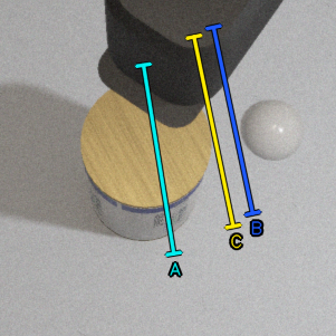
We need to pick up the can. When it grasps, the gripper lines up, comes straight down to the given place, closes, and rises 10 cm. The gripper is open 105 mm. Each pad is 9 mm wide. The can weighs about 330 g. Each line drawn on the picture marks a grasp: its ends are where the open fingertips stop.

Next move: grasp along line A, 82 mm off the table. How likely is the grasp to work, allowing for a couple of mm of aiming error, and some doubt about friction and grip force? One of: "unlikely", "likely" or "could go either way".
likely
